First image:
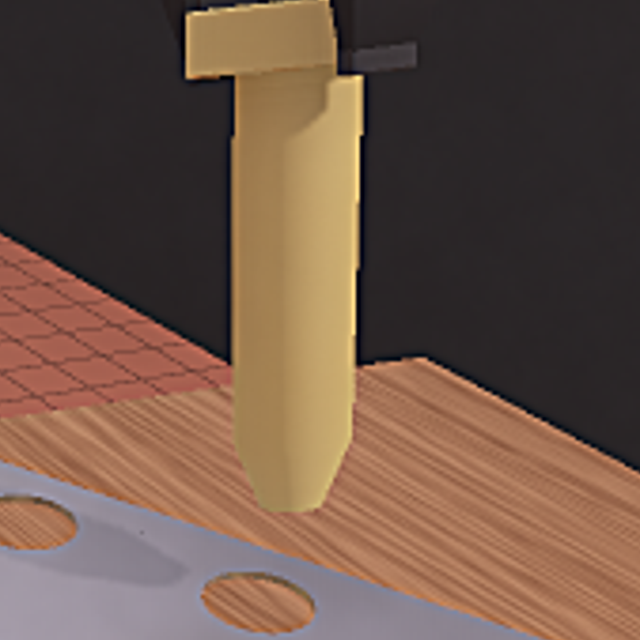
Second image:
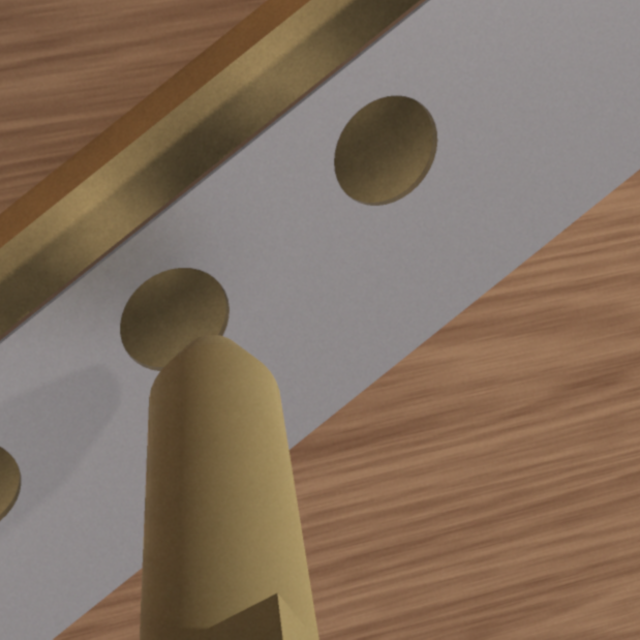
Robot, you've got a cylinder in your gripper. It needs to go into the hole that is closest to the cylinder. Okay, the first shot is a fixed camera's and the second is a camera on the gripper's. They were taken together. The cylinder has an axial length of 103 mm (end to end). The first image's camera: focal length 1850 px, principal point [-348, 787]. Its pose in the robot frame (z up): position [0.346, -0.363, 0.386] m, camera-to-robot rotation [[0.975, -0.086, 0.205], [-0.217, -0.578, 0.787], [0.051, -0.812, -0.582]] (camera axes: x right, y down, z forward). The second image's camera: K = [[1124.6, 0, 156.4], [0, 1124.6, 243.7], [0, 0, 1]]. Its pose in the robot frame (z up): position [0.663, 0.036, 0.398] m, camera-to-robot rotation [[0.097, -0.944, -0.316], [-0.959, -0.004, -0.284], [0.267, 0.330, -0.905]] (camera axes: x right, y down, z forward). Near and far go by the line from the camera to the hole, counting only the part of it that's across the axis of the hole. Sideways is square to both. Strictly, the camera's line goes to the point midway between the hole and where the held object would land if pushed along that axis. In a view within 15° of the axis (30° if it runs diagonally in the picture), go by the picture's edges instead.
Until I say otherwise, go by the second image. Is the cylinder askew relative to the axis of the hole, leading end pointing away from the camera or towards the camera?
away
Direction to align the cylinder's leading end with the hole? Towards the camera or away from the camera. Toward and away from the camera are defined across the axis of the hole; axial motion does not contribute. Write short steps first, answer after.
The second image: leading end at [212, 363], hole at [175, 320]
The first image: leading end at [290, 505], hole at [258, 601]
Let g be the gap along the axis, d the offset away from the second image's camera, and s the offset to the right in the second image
s ≈ 0.9 mm
In the second image it looks 11.1 mm out along the axis: 0.56 g + 0.83 d = 11.1
In the first image it looks 22.1 mm out along the axis: 0.85 g - 0.51 d - 0.16 s = 22.1
Solving: g = 24.3 mm, d = -3.0 mm
Answer: away
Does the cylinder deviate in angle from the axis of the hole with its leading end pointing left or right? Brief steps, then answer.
Leading end at [212, 363]
50 mm back along its center line: [221, 525]
If it were straight, that would be at [325, 515]
The difference has a component of 88.4 px left
At about 6.33 px/mm, that's 88.4 / 6.33 = 14.0 mm
Its tail end leans asin(14.0 / 50) = 16° that way, so its leading end points right
Answer: right
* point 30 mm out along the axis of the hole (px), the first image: [286, 487]
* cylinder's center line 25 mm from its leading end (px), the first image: [292, 391]
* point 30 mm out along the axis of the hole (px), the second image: [226, 390]
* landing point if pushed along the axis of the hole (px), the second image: [171, 308]
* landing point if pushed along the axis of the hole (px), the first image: [267, 597]
